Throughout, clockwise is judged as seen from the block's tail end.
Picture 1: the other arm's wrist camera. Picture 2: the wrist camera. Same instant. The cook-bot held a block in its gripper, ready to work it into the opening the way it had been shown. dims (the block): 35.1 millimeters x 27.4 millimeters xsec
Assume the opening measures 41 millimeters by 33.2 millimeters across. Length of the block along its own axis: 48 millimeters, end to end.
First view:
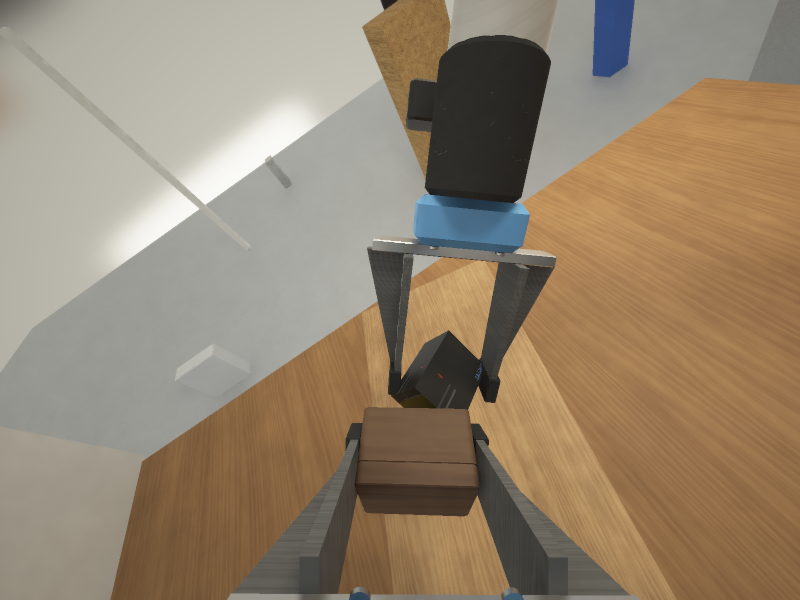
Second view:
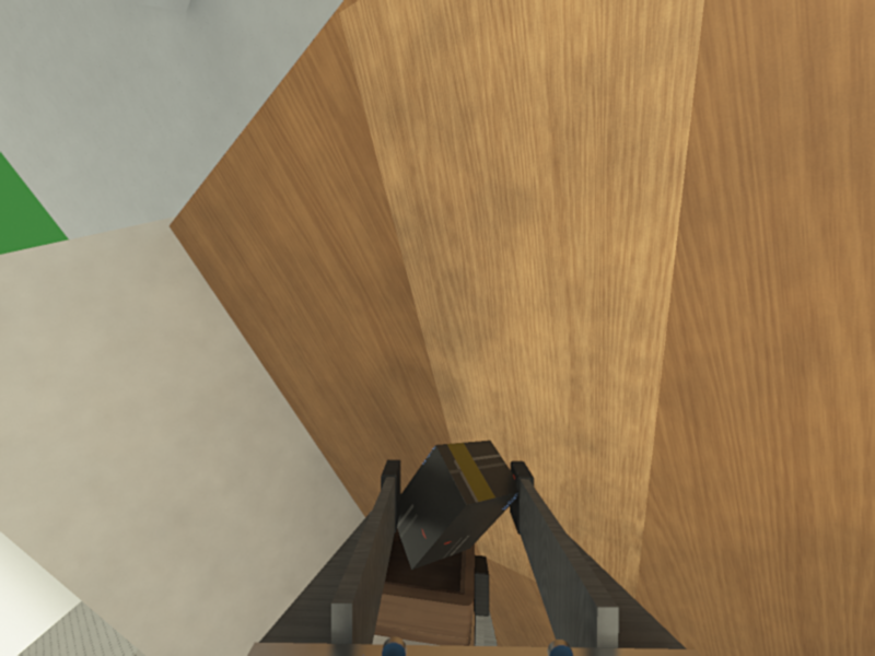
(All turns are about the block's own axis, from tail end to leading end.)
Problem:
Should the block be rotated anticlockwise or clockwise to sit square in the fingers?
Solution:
clockwise

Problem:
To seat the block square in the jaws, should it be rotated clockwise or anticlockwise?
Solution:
clockwise
